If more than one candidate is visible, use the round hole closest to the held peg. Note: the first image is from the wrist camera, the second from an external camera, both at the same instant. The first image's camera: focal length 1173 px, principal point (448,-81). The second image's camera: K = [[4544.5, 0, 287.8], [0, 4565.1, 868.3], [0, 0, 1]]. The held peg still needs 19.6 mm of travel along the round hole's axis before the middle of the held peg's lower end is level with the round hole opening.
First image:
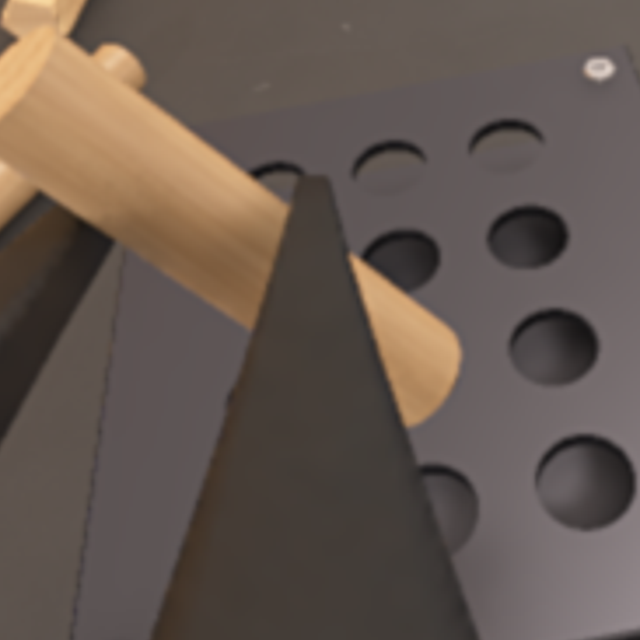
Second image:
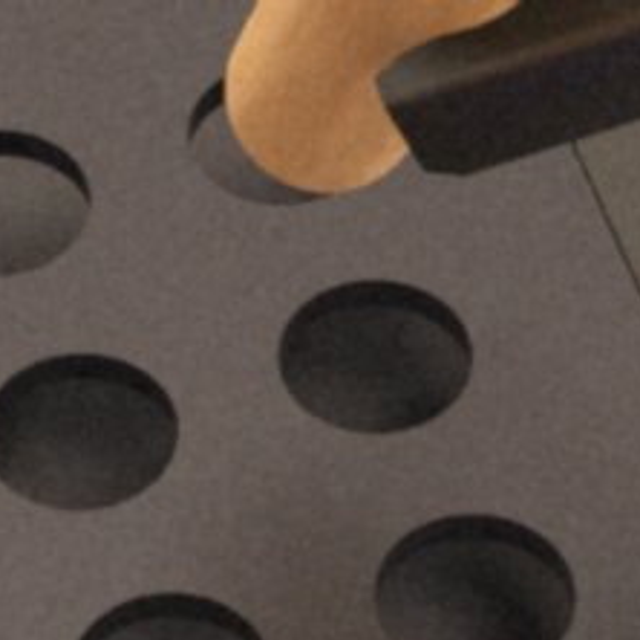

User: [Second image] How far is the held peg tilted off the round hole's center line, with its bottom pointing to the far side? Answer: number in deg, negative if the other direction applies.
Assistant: +30
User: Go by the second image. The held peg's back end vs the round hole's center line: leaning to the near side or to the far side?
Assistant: near side
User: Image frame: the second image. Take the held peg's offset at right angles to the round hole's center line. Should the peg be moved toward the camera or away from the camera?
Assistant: toward the camera
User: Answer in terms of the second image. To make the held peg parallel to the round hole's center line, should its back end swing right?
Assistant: no
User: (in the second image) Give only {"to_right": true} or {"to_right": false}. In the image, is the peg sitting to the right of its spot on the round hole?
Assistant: {"to_right": false}
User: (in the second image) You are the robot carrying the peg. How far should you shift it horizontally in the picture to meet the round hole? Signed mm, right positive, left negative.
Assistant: +2.7 mm
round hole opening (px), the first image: (428,511)
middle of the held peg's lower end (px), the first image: (417,373)
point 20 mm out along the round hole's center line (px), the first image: (398,395)
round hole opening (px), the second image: (375,355)
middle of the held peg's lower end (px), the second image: (325,91)
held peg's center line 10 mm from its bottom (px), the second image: (353,48)
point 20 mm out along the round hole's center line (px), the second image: (380,104)
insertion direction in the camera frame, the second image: [0.00, 0.53, 0.85]
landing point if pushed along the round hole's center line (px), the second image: (324,338)
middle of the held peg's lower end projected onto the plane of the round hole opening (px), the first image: (444,487)
